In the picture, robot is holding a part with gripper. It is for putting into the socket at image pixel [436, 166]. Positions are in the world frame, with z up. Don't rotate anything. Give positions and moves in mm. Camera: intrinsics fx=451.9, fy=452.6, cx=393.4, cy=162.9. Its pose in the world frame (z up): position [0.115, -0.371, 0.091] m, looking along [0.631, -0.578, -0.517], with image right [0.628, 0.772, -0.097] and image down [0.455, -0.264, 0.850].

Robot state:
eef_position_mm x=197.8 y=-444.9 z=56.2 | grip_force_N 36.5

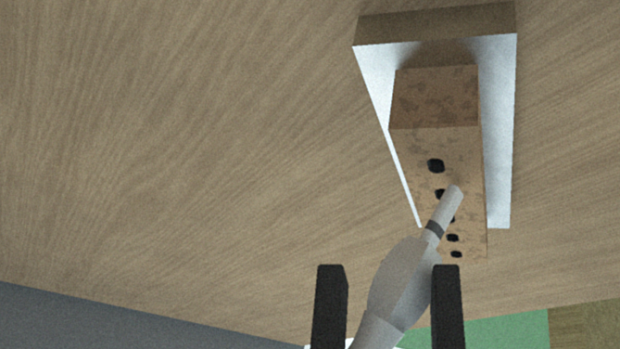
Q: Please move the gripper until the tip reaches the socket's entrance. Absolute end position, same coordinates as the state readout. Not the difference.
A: x=188.1 y=-444.9 z=53.7
